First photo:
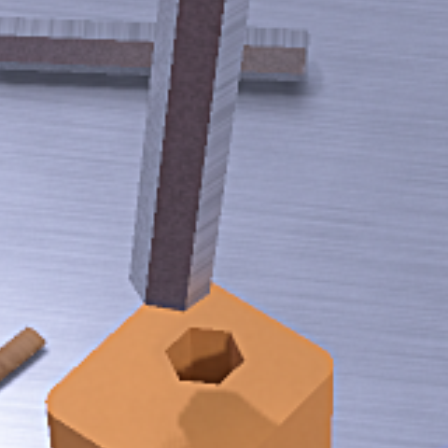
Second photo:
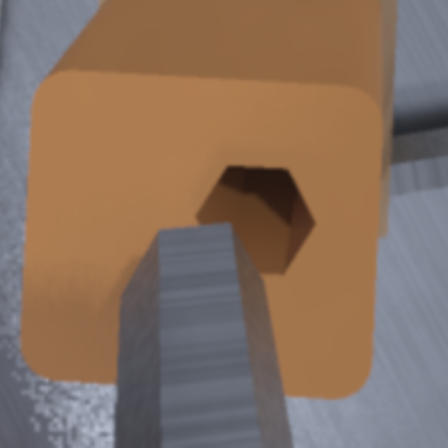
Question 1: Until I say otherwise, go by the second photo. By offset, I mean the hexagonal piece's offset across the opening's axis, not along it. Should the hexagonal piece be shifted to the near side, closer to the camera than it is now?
No
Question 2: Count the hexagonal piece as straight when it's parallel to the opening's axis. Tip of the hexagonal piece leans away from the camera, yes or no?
Yes
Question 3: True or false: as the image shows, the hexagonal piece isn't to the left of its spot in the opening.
False
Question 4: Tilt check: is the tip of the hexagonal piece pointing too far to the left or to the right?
left
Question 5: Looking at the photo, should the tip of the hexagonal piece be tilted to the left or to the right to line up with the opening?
To the right.
